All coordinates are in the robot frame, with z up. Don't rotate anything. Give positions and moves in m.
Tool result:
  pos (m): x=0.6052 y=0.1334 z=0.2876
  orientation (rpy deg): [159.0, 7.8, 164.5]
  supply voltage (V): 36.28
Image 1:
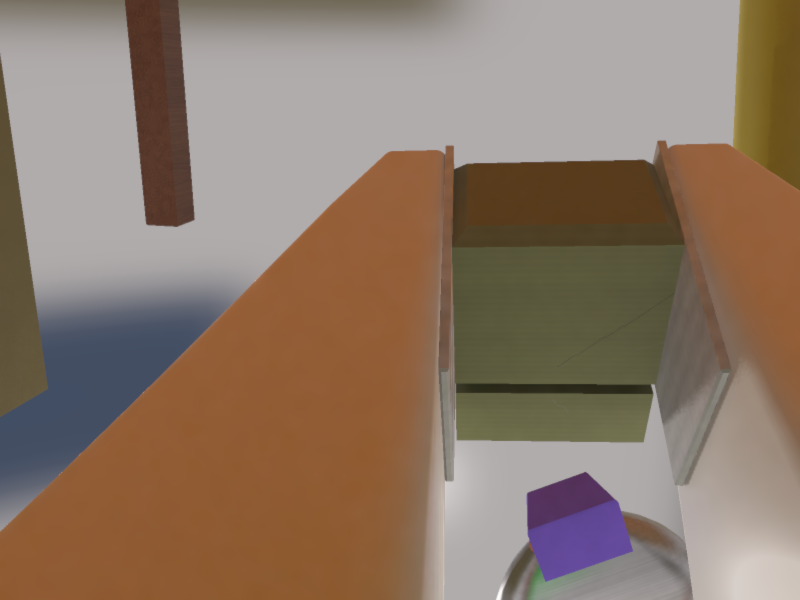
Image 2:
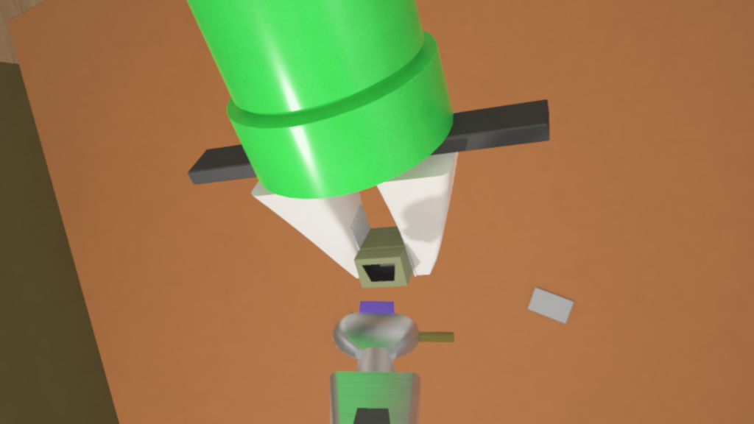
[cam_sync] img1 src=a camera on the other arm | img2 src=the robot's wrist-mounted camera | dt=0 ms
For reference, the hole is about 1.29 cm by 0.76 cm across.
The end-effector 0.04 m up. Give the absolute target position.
x=0.6052 y=0.1334 z=0.3276
